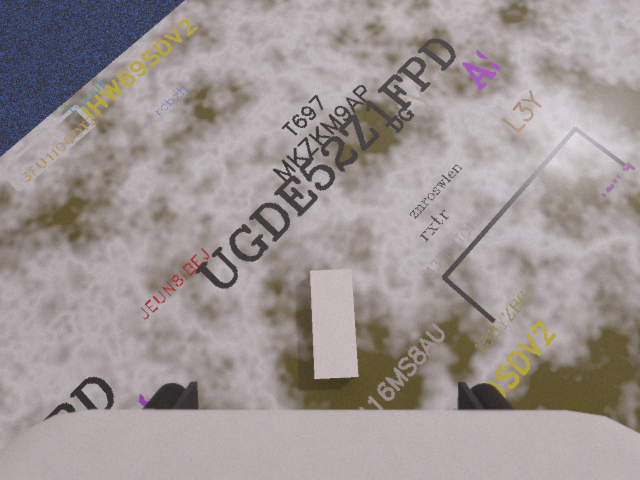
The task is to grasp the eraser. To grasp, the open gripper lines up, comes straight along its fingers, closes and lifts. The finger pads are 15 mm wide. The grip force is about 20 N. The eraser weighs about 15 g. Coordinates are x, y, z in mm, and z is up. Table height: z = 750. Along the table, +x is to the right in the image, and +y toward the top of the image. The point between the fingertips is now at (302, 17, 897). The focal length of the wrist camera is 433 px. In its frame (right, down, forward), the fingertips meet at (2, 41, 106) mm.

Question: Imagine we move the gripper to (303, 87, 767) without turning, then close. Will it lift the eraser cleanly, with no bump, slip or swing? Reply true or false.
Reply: false
